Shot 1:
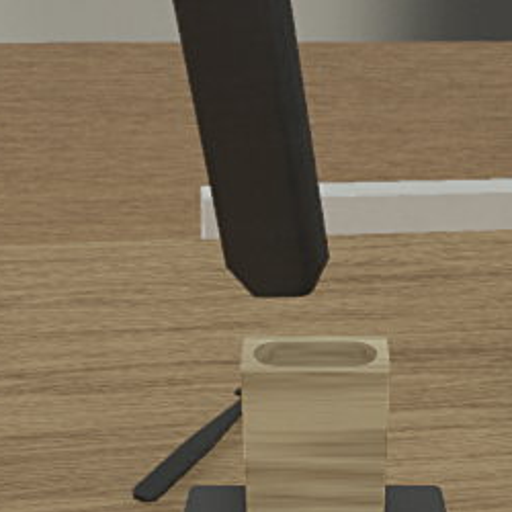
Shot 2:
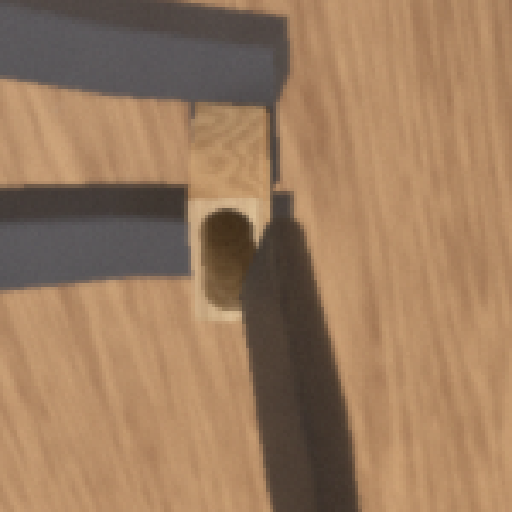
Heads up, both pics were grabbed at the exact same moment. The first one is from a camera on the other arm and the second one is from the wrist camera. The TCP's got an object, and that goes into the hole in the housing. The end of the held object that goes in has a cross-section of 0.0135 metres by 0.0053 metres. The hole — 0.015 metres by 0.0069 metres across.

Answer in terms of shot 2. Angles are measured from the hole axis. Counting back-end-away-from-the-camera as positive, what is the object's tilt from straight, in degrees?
-9.0 degrees
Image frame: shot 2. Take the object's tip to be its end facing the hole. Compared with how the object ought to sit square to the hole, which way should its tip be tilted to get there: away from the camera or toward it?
Toward it
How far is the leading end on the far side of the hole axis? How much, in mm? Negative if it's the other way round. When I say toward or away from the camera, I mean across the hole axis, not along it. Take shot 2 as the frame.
-4
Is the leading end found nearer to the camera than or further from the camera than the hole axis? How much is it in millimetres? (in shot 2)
Nearer, 4 mm
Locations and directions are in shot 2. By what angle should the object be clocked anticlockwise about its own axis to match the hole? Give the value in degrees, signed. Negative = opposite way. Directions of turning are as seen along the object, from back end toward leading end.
22.1
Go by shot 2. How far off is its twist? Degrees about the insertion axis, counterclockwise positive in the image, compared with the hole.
-22.1
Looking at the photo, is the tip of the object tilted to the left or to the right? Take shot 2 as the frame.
To the left.
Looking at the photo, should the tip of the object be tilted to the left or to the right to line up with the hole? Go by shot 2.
To the right.
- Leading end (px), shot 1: [282, 292]
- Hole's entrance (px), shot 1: [315, 353]
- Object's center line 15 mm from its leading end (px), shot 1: [260, 169]
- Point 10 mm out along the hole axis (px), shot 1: [315, 275]
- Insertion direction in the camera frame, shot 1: [0.00, 0.83, 0.56]
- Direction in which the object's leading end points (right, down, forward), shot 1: [0.15, 0.86, 0.49]
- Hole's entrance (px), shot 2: [228, 260]
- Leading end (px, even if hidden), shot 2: [269, 254]
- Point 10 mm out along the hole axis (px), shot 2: [227, 303]
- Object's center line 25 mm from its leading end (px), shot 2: [285, 338]
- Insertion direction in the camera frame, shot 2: [-0.02, -0.67, 0.74]
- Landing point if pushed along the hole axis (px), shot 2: [270, 232]
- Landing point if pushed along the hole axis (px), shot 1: [283, 333]
